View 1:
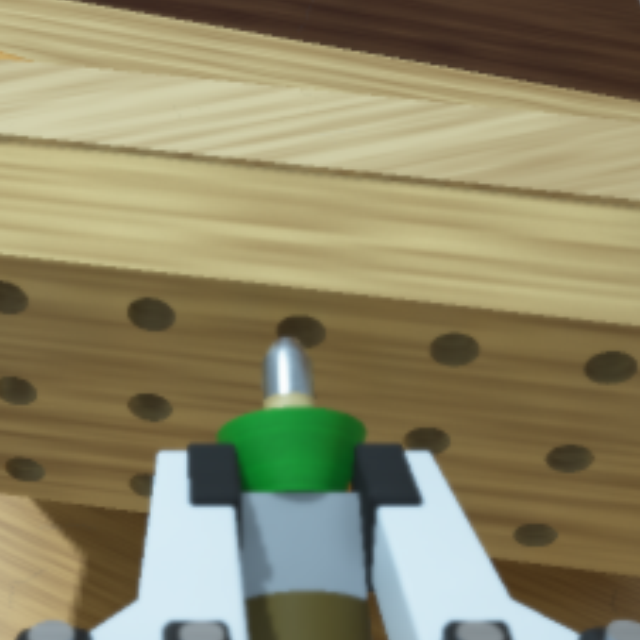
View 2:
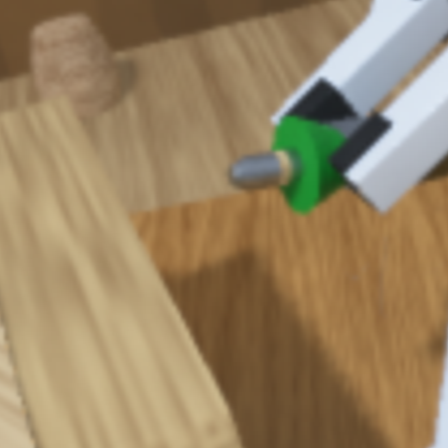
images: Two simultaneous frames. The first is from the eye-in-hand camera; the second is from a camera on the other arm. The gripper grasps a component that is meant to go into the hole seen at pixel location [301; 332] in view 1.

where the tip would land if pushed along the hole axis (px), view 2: (133, 210)
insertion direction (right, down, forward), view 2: [-0.88, 0.32, -0.35]
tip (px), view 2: (231, 176)
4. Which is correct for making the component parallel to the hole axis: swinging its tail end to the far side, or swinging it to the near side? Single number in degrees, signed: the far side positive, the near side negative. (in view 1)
-14.9
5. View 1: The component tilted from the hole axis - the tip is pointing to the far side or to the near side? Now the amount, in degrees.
near side, 14.9°
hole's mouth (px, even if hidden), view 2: (154, 283)
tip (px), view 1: (286, 343)
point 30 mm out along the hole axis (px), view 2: (290, 232)
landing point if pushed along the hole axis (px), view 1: (294, 247)
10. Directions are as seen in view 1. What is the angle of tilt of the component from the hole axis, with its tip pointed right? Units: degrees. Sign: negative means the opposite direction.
-7.4
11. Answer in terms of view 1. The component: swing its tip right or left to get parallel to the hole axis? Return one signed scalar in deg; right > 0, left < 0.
7.4
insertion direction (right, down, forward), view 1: [0.14, -0.71, 0.69]
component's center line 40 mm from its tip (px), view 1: (301, 621)
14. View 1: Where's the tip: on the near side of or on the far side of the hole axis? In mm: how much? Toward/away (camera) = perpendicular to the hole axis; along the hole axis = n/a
near side, 20 mm
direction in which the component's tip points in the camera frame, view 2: [-0.81, 0.15, -0.57]
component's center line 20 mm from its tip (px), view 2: (318, 161)
